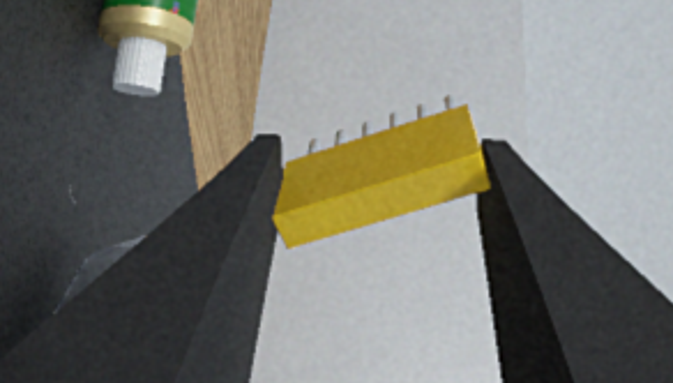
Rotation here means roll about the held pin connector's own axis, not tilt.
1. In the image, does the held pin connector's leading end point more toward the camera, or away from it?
away

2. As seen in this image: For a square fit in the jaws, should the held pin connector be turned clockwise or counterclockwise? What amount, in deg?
clockwise, 21 deg
